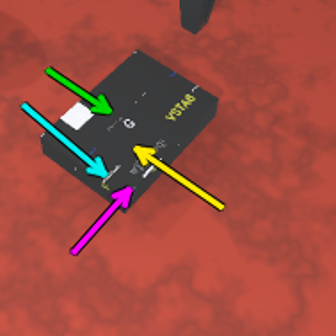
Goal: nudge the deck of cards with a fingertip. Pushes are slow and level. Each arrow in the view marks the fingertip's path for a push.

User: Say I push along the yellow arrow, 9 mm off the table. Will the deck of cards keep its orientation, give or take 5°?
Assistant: No

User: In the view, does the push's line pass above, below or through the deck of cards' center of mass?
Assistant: Below it

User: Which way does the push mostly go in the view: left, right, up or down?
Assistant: left

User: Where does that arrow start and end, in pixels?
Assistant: From (221, 207) to (137, 149)
